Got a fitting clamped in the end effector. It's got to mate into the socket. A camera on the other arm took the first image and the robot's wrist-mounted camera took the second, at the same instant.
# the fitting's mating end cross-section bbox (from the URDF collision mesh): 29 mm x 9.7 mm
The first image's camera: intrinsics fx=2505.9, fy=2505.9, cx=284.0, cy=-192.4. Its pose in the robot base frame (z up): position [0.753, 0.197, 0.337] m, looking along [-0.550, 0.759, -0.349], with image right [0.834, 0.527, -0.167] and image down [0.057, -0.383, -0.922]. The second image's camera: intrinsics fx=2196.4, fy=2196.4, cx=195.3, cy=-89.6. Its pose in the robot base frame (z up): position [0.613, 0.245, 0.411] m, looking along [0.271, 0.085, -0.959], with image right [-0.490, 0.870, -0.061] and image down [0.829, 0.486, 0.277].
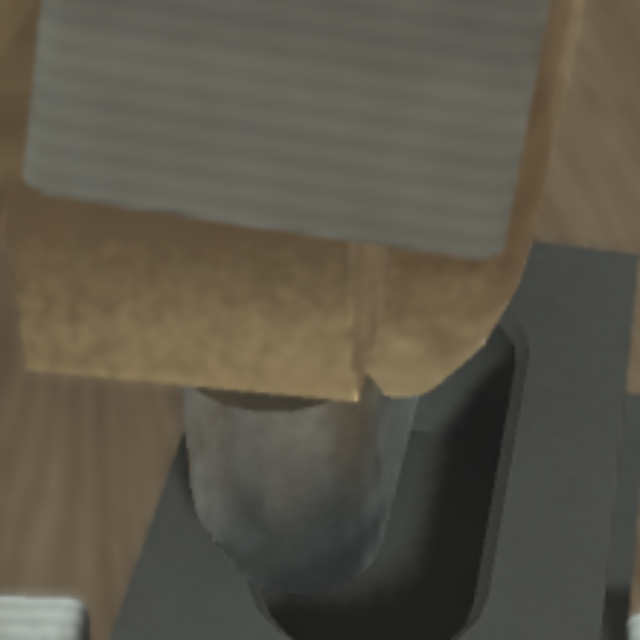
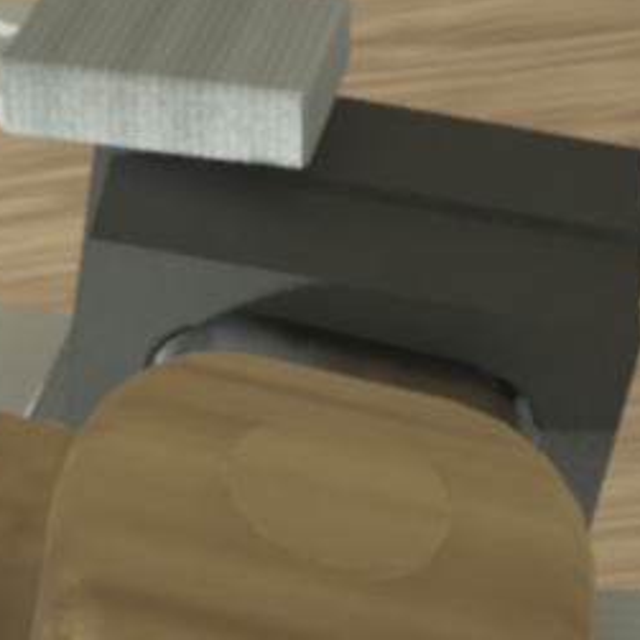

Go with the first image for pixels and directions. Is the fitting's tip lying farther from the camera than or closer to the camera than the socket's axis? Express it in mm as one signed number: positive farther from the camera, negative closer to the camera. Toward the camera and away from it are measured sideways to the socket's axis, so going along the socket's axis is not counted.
0.5

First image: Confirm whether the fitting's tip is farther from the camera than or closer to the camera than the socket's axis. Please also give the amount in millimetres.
Farther, 0.5 mm

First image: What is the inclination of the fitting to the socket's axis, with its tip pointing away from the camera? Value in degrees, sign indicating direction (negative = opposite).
2.4

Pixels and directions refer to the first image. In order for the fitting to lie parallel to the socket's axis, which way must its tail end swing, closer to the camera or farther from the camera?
Farther

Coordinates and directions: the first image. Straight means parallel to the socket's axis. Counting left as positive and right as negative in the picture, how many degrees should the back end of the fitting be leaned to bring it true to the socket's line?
-4.7°

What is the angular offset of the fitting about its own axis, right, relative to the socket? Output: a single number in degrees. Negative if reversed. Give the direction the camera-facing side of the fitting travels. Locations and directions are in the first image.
-1.4

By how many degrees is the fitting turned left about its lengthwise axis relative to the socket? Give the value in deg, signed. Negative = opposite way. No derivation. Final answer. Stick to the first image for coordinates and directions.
1.4
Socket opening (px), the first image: (397, 451)
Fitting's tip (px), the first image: (334, 427)
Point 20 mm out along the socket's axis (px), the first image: (413, 133)
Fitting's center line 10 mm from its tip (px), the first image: (323, 278)
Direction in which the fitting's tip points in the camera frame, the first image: [0.06, 0.89, 0.45]
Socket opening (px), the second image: (340, 406)
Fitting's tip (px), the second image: (346, 379)
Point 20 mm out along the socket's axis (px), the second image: (321, 593)
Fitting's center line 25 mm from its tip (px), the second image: (308, 594)
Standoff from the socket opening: 1.0 mm
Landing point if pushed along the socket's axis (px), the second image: (347, 371)
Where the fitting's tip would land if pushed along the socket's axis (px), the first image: (333, 442)

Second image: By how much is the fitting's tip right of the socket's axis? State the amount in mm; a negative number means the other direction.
0.3

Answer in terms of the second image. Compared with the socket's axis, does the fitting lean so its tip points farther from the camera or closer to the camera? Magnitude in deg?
Farther, 4.6°
